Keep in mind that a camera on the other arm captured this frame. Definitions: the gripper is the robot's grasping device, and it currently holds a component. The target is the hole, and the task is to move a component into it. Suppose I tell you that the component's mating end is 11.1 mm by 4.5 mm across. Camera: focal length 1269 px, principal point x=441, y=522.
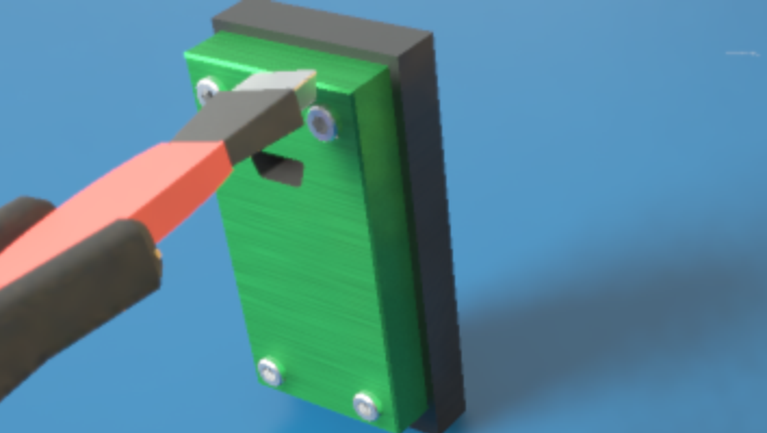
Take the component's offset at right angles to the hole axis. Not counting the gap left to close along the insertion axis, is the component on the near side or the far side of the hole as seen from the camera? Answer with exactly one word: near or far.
near
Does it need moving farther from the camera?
Yes.
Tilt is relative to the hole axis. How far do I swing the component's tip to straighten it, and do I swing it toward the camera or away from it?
7°, toward the camera
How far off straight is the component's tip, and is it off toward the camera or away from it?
7°, away from the camera
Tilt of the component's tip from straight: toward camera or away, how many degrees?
Away, 7°
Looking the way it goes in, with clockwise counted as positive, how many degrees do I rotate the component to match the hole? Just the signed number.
+10
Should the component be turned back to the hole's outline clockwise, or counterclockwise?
clockwise
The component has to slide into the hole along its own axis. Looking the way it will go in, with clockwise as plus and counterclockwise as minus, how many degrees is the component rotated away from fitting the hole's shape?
-10°
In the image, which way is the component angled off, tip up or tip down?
Tip up
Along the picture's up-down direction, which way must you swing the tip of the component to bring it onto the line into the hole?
Downward
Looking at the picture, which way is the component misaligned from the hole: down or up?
Up
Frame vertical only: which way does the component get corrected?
Toward the bottom
